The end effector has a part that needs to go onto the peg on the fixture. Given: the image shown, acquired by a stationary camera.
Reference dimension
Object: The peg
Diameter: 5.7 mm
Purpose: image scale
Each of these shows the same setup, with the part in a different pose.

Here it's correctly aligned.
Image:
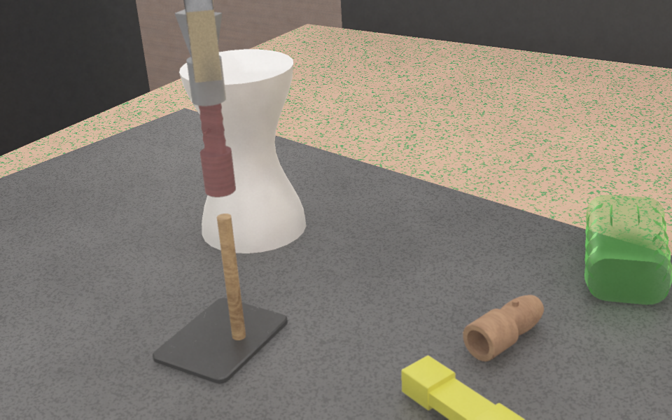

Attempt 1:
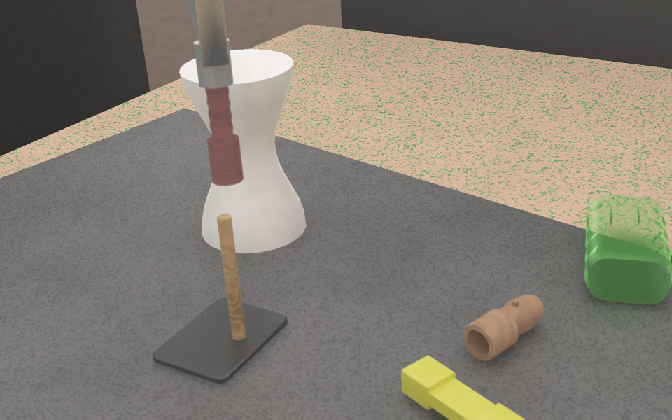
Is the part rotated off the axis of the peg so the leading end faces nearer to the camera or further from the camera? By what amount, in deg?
Nearer, 5°
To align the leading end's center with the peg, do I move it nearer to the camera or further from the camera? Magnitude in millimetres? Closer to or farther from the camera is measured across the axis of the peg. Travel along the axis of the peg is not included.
Further, 6.0 mm
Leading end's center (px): (228, 180)
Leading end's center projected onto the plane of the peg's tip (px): (233, 222)

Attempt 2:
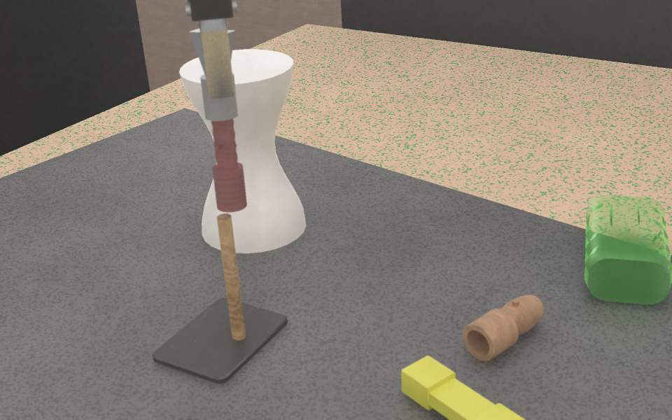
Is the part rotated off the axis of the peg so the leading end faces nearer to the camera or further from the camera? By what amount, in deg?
Nearer, 4°
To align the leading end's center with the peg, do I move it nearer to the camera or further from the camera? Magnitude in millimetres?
Nearer, 2.4 mm
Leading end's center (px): (232, 206)
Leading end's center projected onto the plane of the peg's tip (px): (232, 212)

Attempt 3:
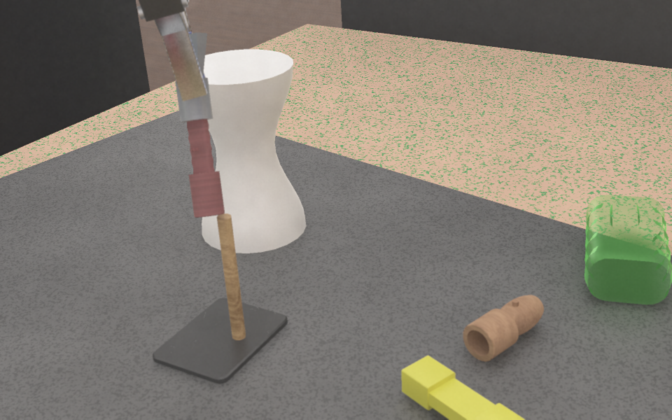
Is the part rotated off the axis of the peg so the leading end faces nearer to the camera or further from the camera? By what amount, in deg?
Nearer, 23°
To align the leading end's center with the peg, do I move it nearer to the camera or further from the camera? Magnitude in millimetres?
Further, 2.1 mm
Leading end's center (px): (209, 215)
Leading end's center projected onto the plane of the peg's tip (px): (210, 220)
